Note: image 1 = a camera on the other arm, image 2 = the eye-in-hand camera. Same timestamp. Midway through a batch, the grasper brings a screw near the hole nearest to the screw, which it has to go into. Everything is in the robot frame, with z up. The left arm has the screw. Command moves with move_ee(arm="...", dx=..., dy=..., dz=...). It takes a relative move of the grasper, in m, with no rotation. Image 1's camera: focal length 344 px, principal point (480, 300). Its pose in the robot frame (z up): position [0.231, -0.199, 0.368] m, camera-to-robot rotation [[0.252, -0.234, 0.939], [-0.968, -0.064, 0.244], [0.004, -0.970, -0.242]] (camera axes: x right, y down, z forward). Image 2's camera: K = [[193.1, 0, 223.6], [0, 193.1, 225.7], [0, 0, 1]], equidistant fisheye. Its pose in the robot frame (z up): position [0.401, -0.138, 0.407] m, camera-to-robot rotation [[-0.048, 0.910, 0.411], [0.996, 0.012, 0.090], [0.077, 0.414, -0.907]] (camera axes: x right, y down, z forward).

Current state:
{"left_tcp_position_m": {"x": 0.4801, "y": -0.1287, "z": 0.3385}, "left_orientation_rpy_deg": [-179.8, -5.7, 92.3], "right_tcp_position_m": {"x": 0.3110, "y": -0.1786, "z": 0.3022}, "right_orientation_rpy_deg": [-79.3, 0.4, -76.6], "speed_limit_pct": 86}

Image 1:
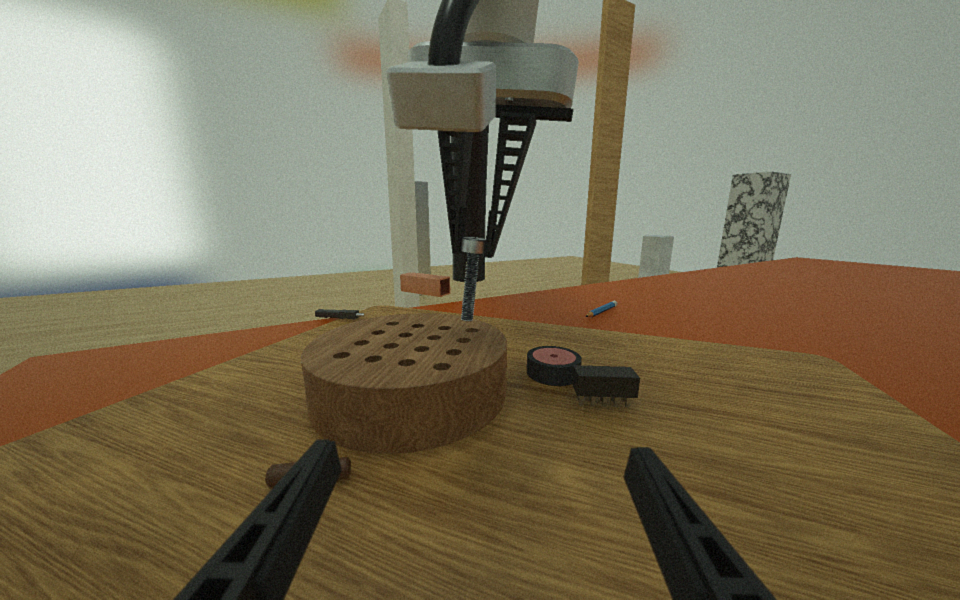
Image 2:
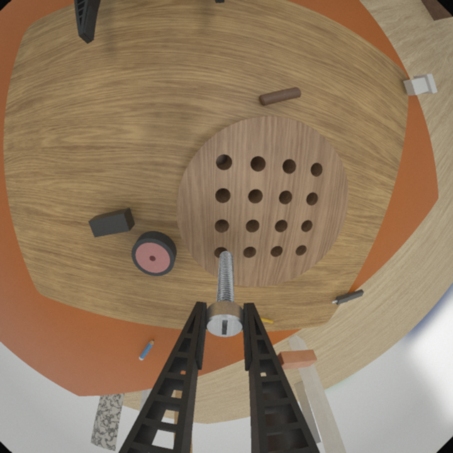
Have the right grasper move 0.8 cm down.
move_ee(arm="right", dx=0.0000, dy=0.0000, dz=-0.0080)
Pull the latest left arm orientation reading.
[-179.8, -5.7, 92.3]
